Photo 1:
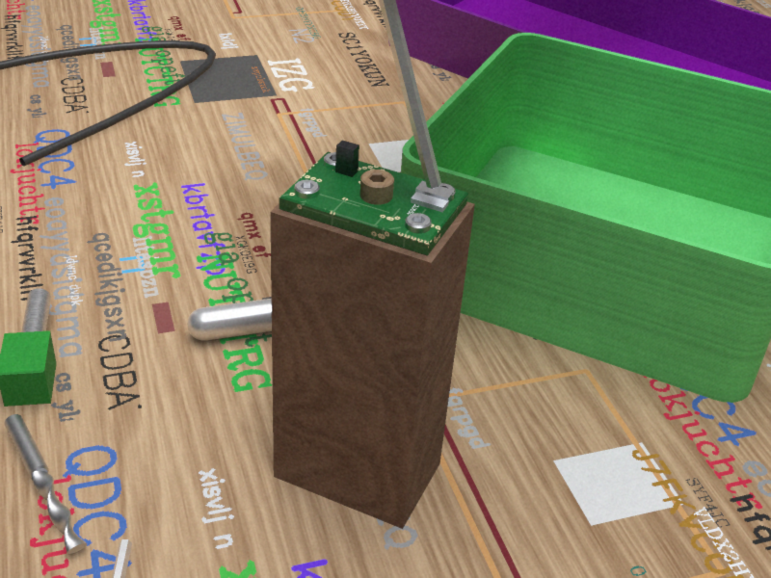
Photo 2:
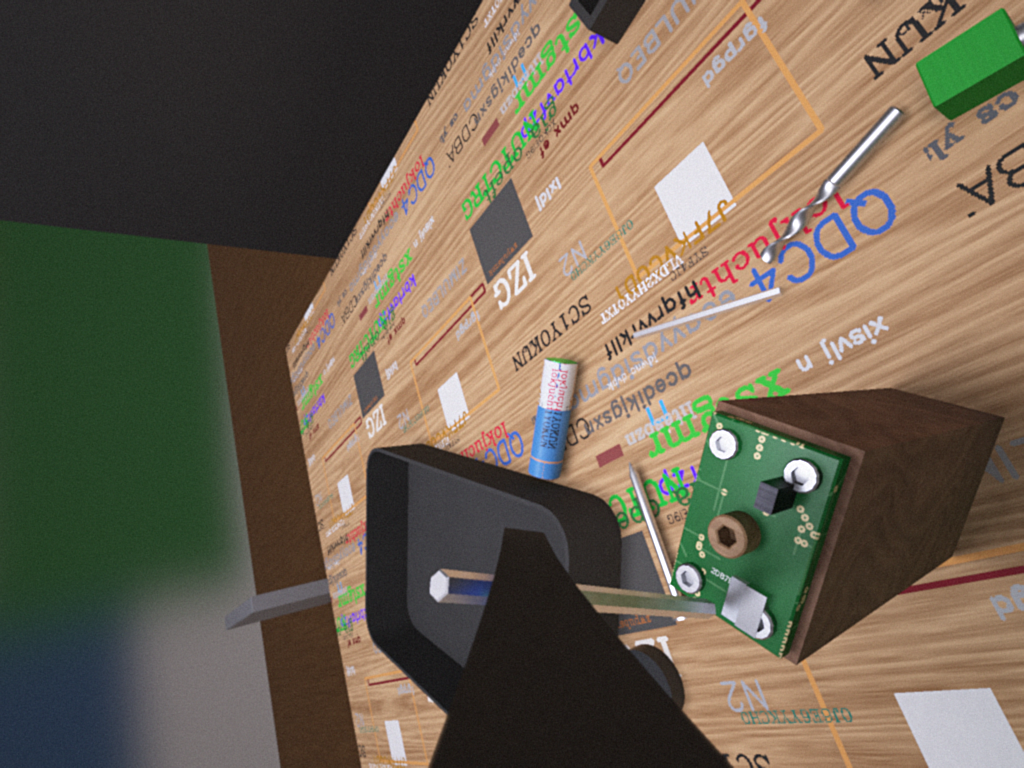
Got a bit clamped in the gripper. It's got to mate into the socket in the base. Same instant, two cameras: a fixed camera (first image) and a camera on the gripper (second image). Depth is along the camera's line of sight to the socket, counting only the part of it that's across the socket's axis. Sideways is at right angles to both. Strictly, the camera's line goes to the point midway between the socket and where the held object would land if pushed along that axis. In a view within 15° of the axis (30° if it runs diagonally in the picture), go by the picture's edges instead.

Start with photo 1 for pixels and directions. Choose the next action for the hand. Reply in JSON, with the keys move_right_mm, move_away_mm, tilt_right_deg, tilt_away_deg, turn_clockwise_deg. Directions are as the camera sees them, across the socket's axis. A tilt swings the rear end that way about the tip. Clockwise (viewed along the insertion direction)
{"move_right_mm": -15.1, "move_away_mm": 4.6, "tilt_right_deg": 18, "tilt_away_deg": -7, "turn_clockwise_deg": 1}
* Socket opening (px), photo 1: x=377, y=177
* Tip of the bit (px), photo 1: x=434, y=185
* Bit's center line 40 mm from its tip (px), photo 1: x=397, y=39
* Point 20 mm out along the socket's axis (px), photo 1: x=381, y=110
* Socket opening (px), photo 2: x=725, y=536
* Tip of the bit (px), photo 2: x=708, y=608
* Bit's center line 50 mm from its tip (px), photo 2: x=556, y=595
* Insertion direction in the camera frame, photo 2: [0.78, -0.02, 0.62]
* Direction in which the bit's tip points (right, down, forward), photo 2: [0.69, 0.30, 0.66]
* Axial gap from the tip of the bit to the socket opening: 2 mm
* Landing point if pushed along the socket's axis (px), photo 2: x=712, y=606
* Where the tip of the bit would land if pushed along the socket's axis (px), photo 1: x=433, y=191
